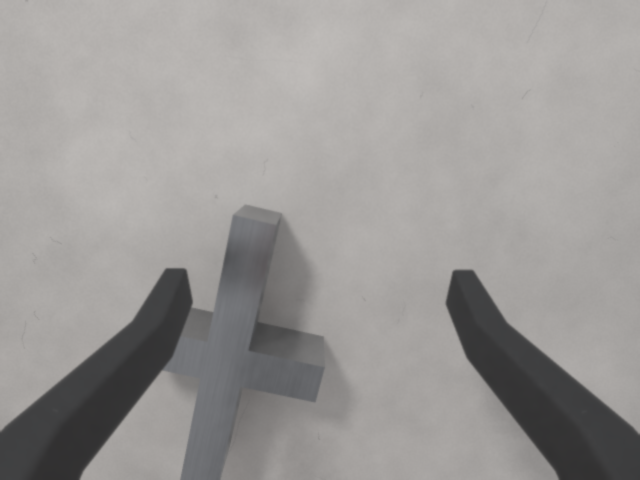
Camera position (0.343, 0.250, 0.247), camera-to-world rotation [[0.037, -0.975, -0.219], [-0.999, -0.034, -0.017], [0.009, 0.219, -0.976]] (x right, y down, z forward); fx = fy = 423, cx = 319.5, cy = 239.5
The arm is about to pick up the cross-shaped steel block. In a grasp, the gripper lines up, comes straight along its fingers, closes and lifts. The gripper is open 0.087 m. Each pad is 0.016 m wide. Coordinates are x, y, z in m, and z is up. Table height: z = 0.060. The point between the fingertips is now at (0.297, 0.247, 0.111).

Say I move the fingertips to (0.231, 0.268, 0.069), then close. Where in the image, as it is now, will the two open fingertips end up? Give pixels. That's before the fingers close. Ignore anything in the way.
(175, 390) and (361, 390)

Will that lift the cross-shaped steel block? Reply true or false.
true

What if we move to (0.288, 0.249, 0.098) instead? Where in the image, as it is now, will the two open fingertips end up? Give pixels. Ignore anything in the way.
(197, 295) and (430, 296)

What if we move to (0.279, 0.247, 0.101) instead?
(200, 321) and (435, 322)

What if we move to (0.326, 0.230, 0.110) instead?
(241, 202) and (507, 204)
